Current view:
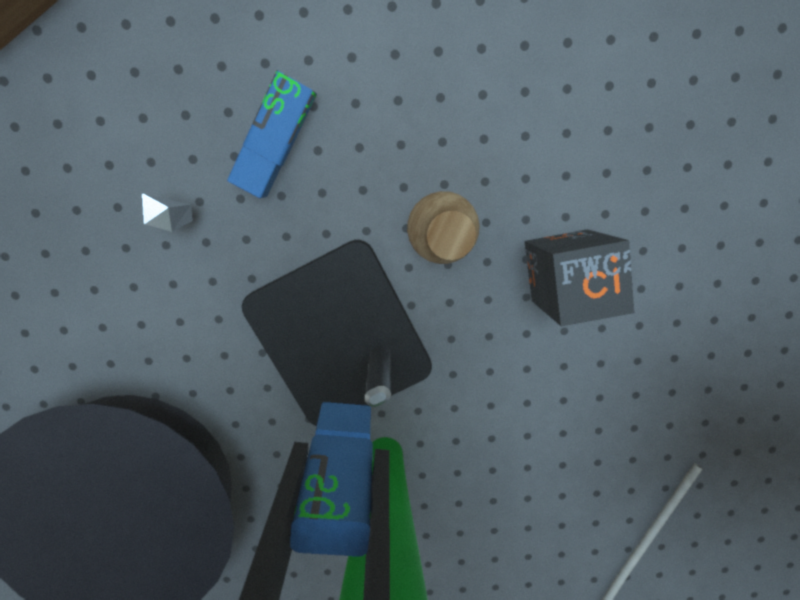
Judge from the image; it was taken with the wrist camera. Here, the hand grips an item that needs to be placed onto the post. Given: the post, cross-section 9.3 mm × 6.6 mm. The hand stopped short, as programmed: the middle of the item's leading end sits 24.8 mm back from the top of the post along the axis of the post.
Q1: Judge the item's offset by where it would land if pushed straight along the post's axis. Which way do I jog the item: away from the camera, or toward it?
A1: away

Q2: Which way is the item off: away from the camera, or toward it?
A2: toward
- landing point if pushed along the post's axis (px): [351, 386]

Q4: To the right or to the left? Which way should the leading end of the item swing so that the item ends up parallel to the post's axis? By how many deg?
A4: right, 1.3°

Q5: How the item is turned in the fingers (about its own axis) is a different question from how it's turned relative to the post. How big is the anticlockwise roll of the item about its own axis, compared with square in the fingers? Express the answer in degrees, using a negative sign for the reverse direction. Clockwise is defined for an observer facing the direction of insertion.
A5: 0.0
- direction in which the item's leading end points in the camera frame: [-0.04, -0.28, 0.96]

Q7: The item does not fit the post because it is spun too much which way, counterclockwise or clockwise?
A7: clockwise

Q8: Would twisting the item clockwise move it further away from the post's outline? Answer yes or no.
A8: Yes

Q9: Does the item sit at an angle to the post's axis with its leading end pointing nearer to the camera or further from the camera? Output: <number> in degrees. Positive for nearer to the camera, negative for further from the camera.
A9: 2.8
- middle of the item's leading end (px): [345, 421]
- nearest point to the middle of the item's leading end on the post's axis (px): [375, 435]
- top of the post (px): [377, 398]
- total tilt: 3.1°
